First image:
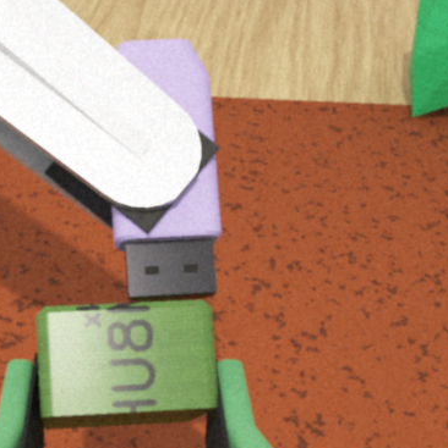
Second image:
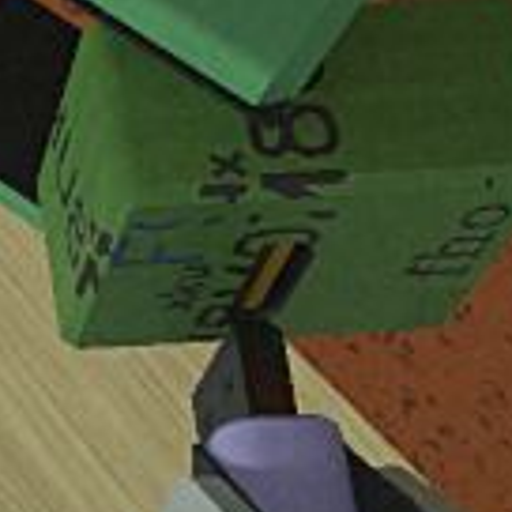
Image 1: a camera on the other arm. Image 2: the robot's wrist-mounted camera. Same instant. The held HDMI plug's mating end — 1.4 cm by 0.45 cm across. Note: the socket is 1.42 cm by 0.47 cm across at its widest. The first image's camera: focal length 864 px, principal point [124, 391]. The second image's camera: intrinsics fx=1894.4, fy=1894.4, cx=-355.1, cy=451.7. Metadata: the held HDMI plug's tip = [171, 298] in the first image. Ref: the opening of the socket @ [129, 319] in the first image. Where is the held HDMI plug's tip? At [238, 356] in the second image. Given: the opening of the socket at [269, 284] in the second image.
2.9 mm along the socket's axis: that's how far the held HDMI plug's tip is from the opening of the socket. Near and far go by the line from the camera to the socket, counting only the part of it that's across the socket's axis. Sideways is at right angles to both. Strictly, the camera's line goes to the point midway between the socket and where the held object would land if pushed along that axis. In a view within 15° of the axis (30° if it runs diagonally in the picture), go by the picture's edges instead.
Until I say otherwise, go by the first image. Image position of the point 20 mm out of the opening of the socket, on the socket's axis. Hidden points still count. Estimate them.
[122, 199]

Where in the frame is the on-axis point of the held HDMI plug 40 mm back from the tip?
[154, 58]

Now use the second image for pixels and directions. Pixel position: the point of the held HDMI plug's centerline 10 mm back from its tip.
[257, 467]

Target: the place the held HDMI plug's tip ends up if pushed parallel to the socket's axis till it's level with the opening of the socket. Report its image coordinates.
[232, 324]

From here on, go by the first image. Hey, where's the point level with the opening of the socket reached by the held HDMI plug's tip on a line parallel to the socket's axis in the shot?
[172, 316]

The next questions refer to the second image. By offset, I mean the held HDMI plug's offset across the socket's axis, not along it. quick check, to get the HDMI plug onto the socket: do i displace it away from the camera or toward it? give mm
toward the camera, 6 mm

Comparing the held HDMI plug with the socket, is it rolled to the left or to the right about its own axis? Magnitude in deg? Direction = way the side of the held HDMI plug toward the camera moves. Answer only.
0°

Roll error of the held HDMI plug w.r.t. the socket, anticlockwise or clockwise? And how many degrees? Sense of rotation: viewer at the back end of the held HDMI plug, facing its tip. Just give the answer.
0°

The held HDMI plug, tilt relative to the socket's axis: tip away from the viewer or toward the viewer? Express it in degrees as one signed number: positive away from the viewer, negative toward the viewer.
1

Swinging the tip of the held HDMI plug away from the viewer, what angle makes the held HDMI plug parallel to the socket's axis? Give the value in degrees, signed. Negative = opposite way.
-1
